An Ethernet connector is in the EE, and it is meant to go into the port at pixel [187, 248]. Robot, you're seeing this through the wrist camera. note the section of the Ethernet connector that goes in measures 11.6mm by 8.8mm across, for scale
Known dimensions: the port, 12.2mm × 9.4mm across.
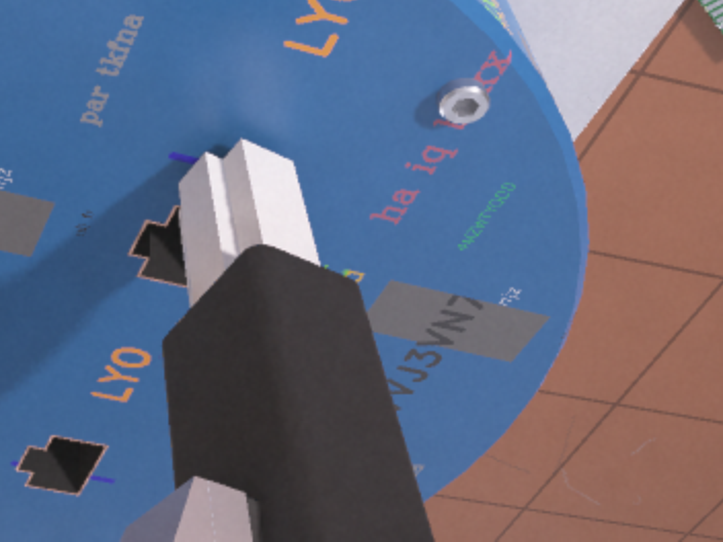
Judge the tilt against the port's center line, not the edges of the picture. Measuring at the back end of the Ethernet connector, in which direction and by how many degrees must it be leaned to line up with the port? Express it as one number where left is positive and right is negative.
+4°

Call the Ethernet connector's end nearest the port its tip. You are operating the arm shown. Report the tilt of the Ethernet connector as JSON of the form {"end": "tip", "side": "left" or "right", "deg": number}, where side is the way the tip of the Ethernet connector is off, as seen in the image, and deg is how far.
{"end": "tip", "side": "left", "deg": 4}

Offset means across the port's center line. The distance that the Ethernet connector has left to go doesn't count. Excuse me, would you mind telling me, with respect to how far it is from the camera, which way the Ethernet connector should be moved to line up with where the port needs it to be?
Farther from the camera

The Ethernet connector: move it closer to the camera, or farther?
Farther

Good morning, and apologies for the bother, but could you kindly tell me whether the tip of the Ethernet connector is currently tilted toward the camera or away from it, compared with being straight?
Away

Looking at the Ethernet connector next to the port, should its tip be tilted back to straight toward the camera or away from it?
Its tip should be tilted back toward the camera.

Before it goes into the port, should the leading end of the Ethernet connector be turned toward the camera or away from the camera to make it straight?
toward

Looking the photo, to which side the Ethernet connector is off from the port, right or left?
Right

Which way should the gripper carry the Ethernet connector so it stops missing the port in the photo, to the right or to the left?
It should carry it to the left.

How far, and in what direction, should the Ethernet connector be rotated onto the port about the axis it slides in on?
14 degrees counterclockwise

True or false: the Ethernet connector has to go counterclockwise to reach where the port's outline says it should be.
True.
